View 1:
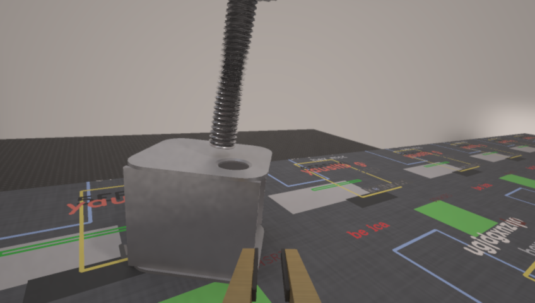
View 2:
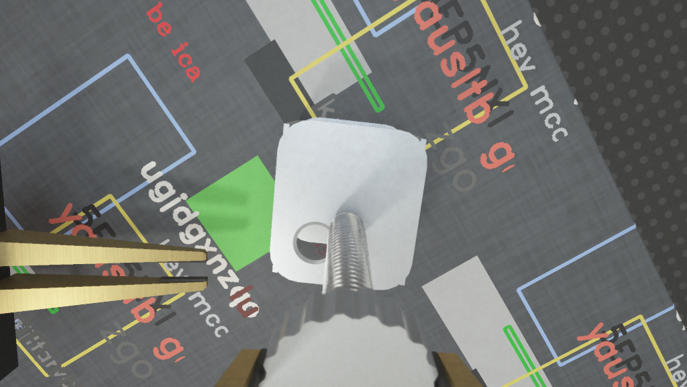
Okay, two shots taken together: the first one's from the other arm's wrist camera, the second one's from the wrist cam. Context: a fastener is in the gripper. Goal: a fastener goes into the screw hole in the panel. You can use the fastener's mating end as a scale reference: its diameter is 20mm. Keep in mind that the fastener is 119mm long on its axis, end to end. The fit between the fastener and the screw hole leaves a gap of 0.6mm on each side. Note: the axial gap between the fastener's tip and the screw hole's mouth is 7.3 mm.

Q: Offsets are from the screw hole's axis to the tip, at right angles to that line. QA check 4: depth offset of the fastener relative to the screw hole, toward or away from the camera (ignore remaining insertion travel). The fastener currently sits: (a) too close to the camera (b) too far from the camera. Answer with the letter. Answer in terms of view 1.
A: b
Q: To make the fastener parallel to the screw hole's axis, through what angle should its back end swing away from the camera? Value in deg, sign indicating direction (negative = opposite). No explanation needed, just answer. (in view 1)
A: 1
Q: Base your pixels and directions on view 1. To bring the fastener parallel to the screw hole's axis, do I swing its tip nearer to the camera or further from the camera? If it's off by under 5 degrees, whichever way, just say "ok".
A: ok
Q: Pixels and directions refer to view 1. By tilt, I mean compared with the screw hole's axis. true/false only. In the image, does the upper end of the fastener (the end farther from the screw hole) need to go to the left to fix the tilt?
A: true
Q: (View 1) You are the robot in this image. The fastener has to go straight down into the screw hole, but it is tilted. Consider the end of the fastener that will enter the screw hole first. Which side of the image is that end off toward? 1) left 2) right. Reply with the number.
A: 1
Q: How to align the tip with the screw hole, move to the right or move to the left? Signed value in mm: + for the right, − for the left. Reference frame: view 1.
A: 9.0
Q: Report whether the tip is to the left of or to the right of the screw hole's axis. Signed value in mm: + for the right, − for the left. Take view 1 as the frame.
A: -9.0
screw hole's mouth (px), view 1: (233, 163)
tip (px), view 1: (221, 145)
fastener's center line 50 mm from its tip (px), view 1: (231, 76)
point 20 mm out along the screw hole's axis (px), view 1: (235, 135)
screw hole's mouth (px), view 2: (315, 243)
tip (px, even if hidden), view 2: (347, 228)
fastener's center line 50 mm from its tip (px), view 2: (347, 272)
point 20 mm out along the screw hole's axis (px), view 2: (312, 255)
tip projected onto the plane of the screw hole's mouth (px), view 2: (347, 224)
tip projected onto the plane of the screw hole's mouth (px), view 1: (221, 155)
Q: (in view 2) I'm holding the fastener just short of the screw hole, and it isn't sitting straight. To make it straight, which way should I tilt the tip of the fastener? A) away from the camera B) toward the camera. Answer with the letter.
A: A
